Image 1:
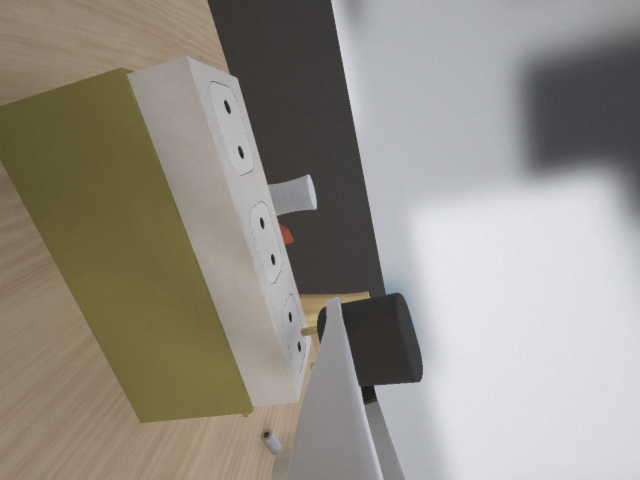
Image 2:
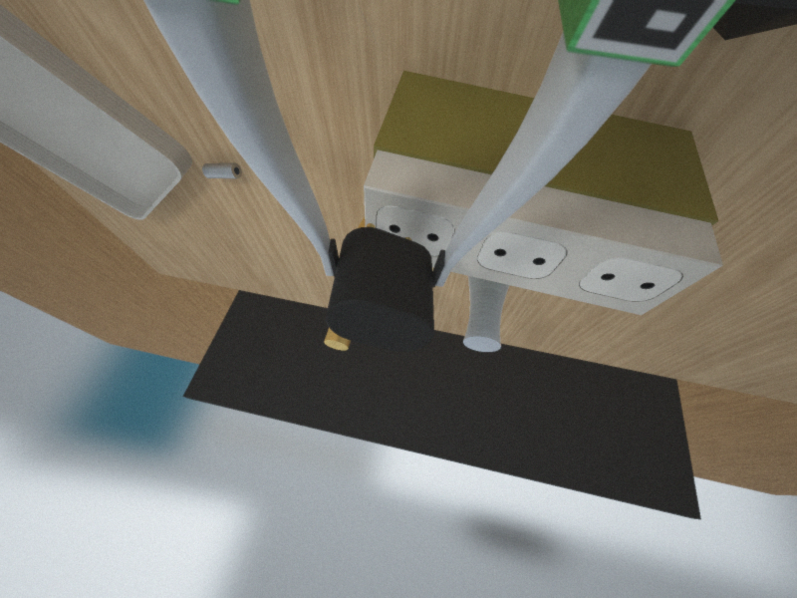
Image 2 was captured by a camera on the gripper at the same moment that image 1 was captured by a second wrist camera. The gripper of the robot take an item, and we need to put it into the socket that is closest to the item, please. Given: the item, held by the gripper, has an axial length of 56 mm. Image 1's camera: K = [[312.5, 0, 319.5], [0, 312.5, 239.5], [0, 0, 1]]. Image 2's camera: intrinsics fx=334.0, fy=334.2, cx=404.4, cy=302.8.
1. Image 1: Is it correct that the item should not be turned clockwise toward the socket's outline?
Yes

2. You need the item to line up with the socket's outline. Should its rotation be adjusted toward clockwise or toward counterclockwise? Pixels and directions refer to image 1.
It should be adjusted toward counterclockwise.

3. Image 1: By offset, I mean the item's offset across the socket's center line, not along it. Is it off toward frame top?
No

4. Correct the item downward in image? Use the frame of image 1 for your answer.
No

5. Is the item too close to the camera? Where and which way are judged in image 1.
No.

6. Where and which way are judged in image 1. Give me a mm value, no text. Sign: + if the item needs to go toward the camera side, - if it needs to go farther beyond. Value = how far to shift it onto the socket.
5.8

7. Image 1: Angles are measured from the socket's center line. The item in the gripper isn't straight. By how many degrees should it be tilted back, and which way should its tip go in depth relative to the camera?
15.4°, tip toward the camera

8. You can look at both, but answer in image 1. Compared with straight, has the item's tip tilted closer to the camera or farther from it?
Farther from the camera.

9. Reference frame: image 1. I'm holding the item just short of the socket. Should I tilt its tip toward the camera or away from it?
Toward the camera.

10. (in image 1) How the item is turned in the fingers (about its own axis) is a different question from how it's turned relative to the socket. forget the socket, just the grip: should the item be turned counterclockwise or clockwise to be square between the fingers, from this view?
counterclockwise

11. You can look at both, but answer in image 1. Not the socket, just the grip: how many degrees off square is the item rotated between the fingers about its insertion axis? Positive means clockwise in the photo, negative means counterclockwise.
17.7°

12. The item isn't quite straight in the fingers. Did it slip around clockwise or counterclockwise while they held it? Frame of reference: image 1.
It slipped around clockwise, 17.7 degrees.
